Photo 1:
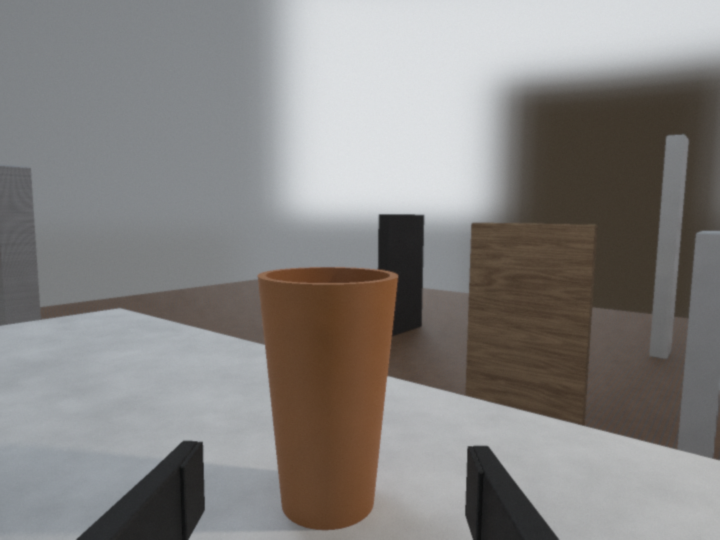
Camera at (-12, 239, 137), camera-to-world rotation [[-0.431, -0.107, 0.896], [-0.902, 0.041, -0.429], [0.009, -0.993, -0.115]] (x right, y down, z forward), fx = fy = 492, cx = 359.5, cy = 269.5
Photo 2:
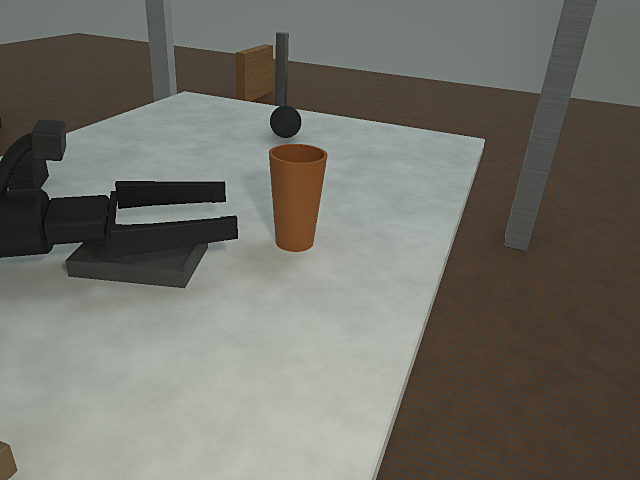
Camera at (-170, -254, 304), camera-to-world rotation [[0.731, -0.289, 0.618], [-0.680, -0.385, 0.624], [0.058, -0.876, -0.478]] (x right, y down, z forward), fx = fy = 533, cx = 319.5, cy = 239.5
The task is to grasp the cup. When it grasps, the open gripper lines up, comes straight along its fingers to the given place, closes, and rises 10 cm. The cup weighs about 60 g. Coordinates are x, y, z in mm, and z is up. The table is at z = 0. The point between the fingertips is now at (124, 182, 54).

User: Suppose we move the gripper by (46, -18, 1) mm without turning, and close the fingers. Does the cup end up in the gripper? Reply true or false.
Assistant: false
